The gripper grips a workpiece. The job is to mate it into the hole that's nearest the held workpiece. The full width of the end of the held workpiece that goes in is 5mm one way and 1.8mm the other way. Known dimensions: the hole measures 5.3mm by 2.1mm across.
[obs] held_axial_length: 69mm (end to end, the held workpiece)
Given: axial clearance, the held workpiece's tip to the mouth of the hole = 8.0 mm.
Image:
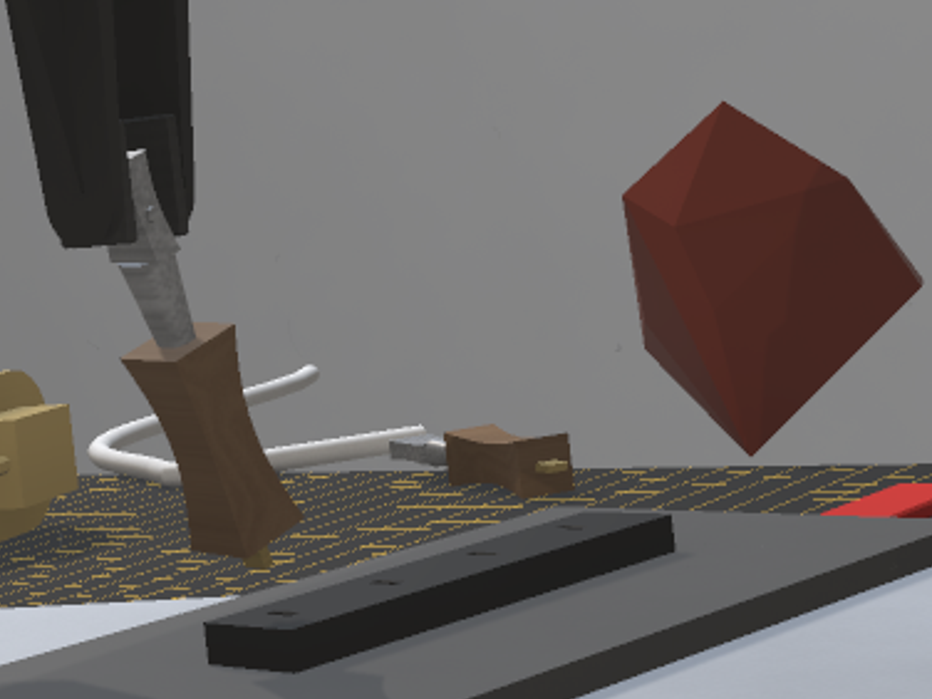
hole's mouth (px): (282, 613)
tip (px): (259, 565)
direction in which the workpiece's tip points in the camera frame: [0.34, 0.92, 0.21]
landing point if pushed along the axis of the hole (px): (265, 617)
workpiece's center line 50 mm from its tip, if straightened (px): (221, 244)

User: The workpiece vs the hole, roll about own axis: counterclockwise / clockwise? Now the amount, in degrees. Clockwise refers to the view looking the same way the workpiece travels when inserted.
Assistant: Hard to tell from this view: somewhere between 33° clockwise and 3° counterclockwise. I'd look again from closer, or from another side.

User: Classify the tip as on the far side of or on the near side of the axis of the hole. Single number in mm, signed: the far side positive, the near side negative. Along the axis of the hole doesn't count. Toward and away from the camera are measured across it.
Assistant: -2

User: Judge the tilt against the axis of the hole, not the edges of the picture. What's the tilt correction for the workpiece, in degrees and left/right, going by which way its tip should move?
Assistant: 13° left

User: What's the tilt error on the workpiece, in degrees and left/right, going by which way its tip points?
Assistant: 13° right

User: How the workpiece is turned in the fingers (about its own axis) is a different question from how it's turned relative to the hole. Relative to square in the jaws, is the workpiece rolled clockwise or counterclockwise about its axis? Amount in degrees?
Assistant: Can't tell exactly from this view: probably between 25° clockwise and 11° counterclockwise. I'd look again from closer, or from another side.

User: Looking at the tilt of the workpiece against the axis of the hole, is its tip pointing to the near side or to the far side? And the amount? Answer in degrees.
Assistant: far side, 14°

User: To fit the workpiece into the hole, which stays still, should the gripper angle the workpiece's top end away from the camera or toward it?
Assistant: Angle the top end 14 degrees away from the camera.

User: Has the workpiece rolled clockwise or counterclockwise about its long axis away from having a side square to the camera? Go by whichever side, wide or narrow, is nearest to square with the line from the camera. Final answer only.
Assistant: counterclockwise
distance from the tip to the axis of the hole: 4 mm
